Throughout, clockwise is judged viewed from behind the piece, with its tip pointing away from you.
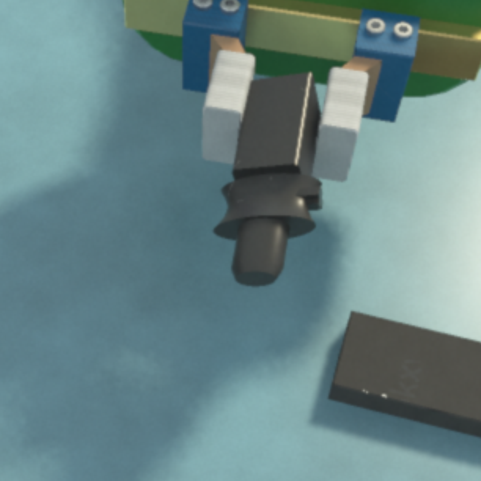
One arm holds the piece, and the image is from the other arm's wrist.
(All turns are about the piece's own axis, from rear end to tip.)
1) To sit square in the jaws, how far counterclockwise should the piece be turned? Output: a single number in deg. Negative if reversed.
17.8
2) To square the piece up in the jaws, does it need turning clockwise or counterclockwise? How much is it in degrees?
counterclockwise, 17.8°
